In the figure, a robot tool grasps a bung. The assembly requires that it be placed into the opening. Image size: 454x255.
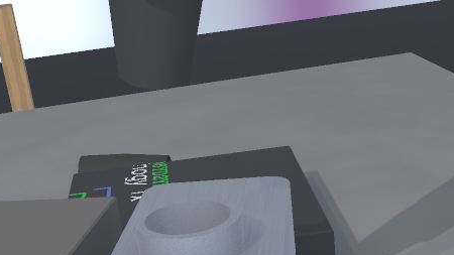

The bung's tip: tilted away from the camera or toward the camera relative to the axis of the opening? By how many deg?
Away, 14°
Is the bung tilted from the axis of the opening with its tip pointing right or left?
Left
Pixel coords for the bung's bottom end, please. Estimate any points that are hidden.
(154, 73)
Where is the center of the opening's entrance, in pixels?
(187, 216)
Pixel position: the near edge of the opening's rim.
(190, 233)
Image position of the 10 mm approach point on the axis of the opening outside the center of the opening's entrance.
(182, 181)
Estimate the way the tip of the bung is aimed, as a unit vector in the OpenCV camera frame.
[-0.08, 0.77, 0.63]
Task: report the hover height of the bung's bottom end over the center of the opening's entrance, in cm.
3.91 cm
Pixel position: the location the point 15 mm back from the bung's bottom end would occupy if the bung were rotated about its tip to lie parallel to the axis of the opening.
(144, 10)
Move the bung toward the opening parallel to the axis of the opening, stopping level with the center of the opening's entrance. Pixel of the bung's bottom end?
(176, 219)
